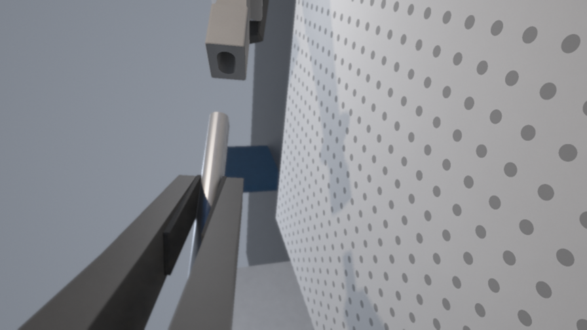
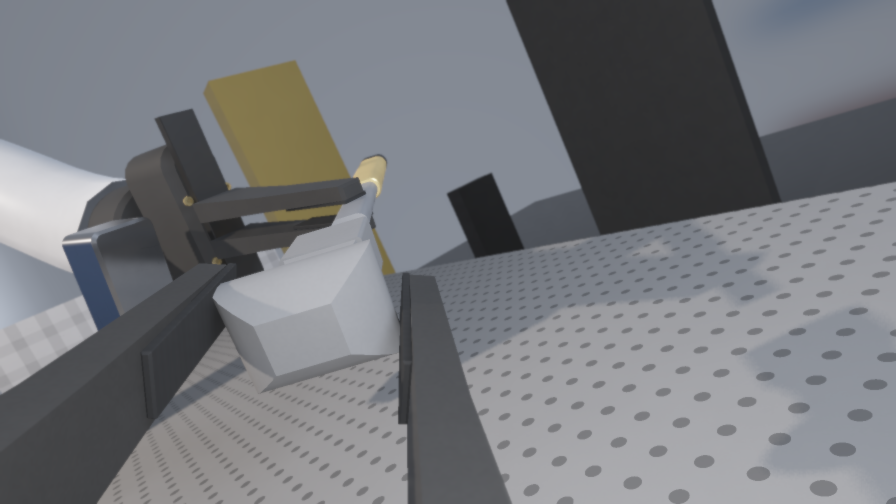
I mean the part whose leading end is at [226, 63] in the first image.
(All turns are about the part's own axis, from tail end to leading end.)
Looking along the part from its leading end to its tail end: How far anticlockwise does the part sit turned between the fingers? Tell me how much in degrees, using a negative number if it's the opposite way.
-21
